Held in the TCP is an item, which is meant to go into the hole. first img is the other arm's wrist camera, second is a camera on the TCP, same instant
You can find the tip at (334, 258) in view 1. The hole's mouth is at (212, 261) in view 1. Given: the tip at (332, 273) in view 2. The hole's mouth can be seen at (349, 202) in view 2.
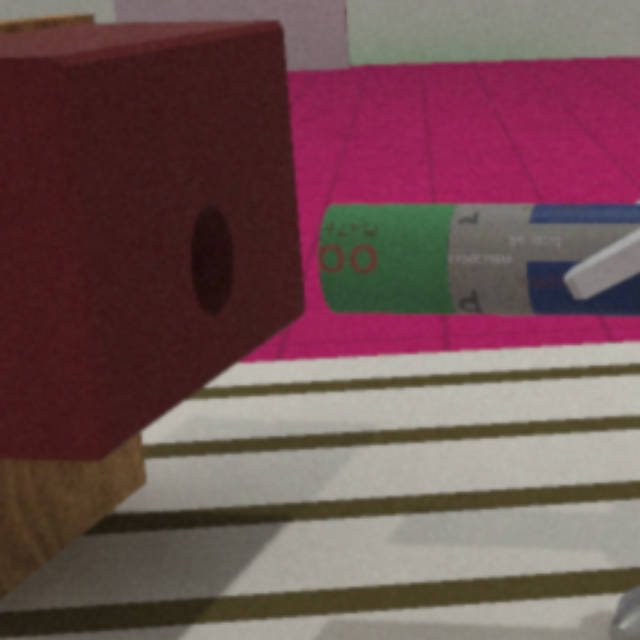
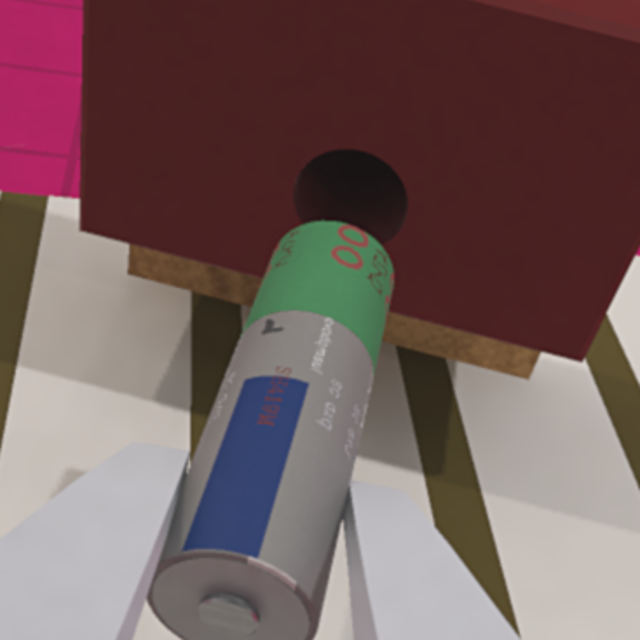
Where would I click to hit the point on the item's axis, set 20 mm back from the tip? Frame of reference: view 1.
(435, 259)

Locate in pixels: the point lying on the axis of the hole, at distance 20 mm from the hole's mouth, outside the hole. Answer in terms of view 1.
(312, 261)

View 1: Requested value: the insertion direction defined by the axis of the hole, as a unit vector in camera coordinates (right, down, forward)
[-0.99, -0.02, 0.15]

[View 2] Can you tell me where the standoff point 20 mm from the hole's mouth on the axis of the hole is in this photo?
(331, 261)

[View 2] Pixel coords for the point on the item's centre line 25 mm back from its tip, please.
(303, 367)

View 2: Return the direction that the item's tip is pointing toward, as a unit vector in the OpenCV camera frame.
[0.19, -0.66, 0.73]

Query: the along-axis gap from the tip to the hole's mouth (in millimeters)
24.1 mm

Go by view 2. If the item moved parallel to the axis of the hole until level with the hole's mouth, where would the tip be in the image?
(354, 201)

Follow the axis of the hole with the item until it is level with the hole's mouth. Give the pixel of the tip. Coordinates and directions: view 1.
(214, 257)

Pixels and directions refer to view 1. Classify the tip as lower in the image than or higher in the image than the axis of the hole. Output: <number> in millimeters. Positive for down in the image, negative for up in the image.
-0.6

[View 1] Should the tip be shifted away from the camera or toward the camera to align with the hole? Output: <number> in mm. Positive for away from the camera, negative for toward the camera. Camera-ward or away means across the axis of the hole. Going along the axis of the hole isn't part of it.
-0.7

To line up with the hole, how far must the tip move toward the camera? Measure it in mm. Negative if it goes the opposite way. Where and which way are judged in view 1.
0.7

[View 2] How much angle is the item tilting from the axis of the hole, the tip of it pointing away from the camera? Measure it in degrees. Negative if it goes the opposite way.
0
